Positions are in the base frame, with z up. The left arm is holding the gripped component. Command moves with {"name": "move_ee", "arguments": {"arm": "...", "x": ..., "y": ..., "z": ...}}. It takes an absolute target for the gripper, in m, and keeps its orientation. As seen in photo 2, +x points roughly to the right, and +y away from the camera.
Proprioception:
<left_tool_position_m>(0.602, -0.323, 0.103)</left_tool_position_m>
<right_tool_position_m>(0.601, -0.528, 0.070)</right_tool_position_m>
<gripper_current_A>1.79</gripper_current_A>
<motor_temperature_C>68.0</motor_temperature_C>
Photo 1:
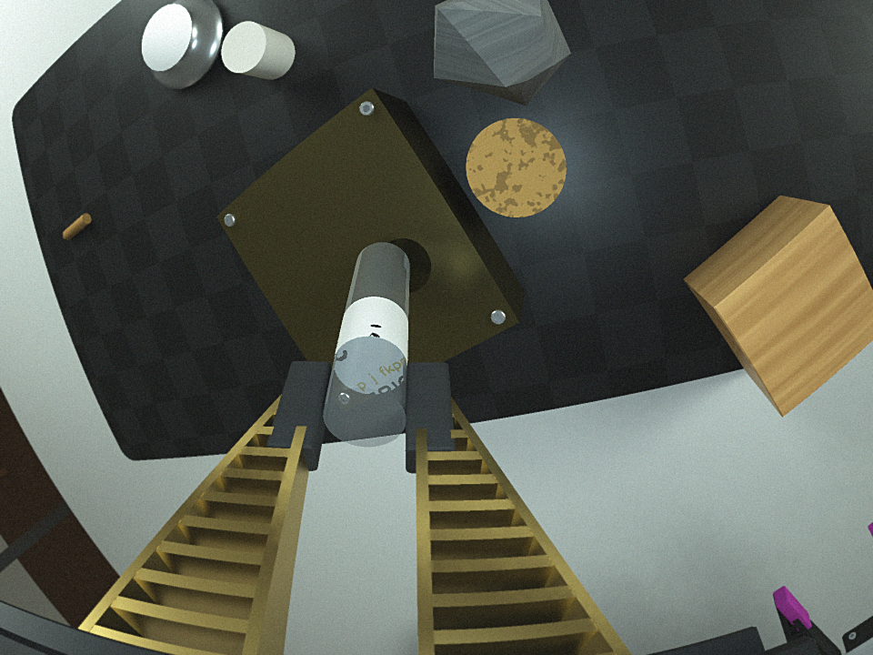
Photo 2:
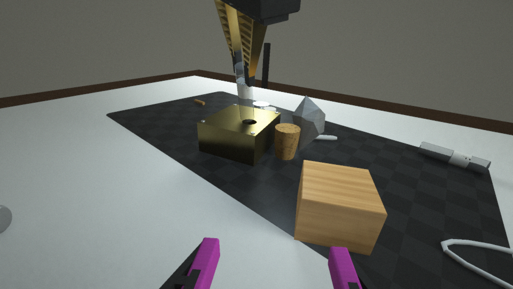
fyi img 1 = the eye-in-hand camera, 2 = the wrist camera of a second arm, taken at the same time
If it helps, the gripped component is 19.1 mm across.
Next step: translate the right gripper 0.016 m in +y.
{"name": "move_ee", "arguments": {"arm": "right", "x": 0.601, "y": -0.512, "z": 0.070}}
